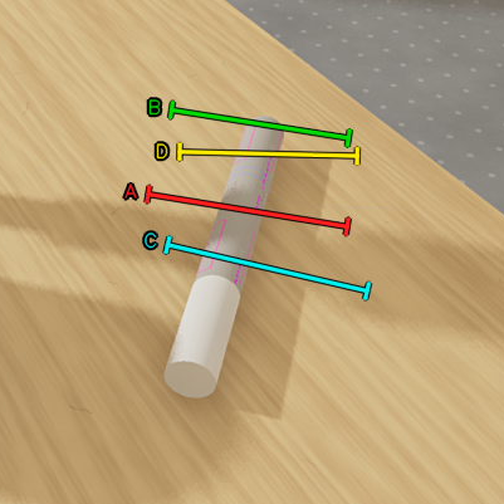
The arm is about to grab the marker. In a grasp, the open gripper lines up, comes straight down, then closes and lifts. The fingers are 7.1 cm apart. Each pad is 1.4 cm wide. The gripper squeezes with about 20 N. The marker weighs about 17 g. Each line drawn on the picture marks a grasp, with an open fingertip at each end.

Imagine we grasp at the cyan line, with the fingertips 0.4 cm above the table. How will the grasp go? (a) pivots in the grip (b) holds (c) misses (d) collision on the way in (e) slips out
b
